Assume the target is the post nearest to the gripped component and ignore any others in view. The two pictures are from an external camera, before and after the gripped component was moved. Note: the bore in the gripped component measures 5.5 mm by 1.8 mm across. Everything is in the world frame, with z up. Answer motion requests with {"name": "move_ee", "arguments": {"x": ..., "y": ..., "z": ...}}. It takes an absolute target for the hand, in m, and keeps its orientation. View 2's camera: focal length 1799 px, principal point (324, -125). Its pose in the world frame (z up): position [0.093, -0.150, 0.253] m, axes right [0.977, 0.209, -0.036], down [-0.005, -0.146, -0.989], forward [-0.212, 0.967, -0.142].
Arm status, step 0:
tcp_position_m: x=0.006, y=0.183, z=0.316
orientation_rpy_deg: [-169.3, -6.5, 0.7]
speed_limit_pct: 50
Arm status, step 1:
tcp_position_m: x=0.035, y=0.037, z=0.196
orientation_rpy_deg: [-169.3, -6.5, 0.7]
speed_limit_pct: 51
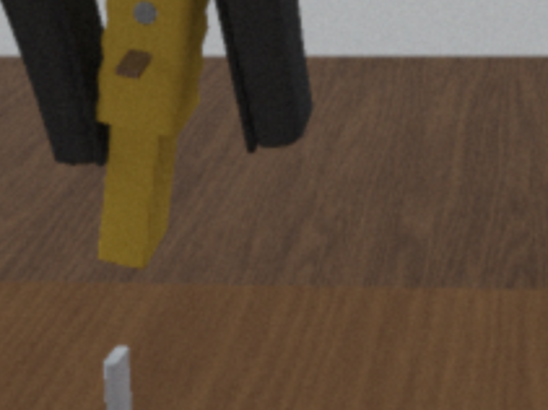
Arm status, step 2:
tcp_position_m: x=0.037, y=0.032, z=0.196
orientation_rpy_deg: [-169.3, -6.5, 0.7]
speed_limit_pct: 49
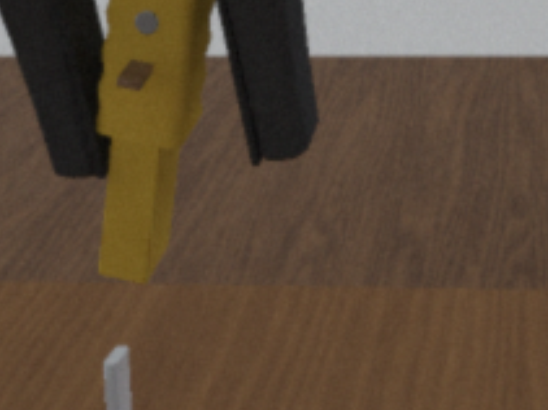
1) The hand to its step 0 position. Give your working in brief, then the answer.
Now at x=0.037, y=0.032, z=0.196
Move by x=-0.031, y=0.151, z=0.120
x: 0.037 - 0.031 = 0.006
y: 0.032 + 0.151 = 0.183
z: 0.196 + 0.120 = 0.316
Answer: {"name": "move_ee", "arguments": {"x": 0.006, "y": 0.183, "z": 0.316}}
